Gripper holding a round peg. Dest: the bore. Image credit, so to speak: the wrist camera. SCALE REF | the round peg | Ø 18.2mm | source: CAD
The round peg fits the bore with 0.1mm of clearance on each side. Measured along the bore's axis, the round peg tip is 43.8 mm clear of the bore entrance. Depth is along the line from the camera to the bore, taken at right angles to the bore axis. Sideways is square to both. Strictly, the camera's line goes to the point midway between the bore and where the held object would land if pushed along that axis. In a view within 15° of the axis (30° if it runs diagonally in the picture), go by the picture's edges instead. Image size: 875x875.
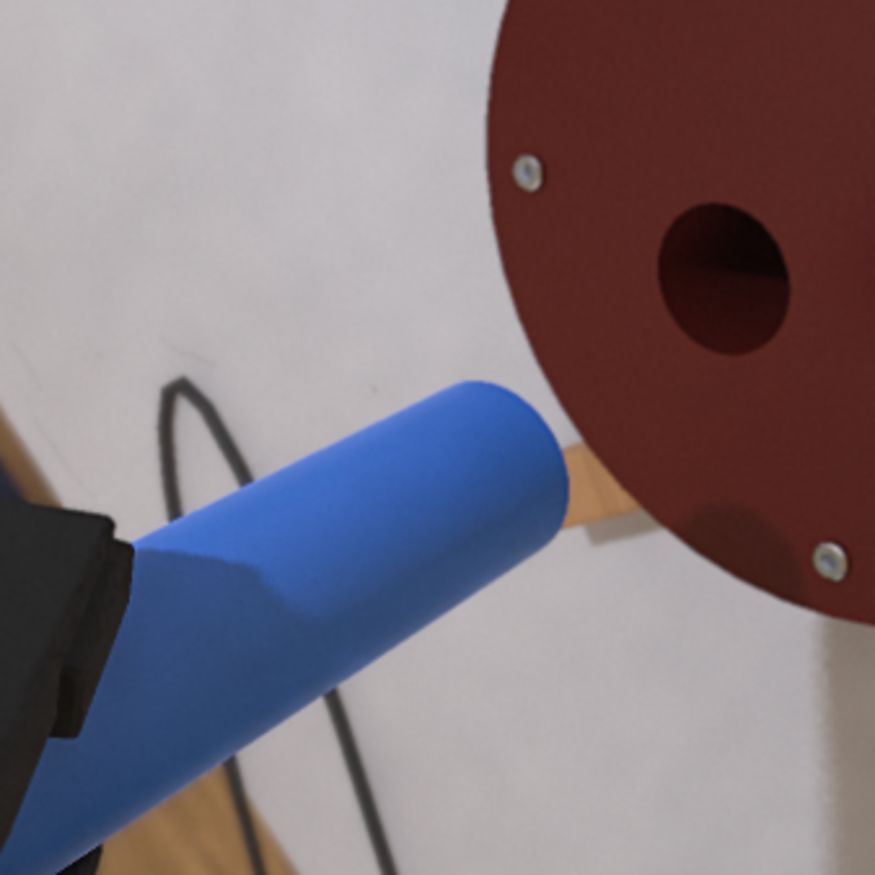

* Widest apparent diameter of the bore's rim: 157 px
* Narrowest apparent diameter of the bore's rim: 127 px
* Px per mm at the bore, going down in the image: 8.5
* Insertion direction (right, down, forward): [0.61, -0.24, 0.75]

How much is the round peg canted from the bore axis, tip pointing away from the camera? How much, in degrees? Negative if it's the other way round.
4

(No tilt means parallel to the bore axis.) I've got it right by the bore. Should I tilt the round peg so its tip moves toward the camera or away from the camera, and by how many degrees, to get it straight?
Tip toward the camera, 4°
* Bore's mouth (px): (721, 279)
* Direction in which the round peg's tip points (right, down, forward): [0.55, -0.26, 0.80]
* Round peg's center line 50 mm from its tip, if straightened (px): (80, 667)

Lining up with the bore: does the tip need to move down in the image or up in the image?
Up

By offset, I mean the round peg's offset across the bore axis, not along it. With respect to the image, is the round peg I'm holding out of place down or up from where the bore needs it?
down
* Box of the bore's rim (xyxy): [657, 202, 789, 355]
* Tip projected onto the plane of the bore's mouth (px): (741, 348)
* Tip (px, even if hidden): (502, 463)
